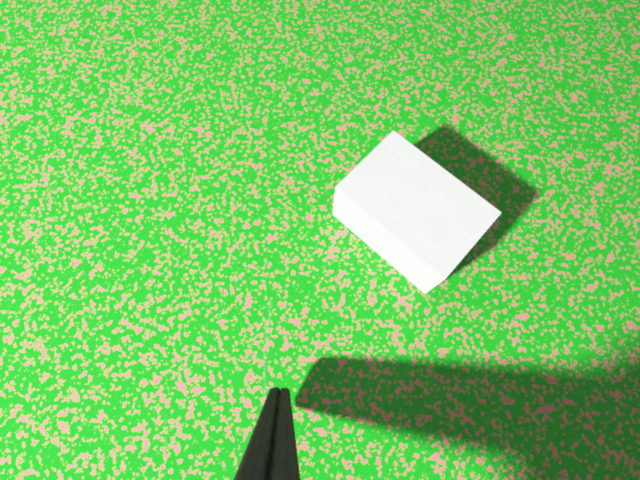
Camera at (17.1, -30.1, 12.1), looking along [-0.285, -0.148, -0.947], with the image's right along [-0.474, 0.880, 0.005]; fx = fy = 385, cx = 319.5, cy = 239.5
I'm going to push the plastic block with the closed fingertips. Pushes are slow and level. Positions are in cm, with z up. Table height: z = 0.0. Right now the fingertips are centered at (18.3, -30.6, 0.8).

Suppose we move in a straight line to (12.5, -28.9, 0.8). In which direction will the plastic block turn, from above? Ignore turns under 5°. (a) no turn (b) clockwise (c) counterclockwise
c

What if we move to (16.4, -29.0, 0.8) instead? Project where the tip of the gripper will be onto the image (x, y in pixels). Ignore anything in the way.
(364, 366)
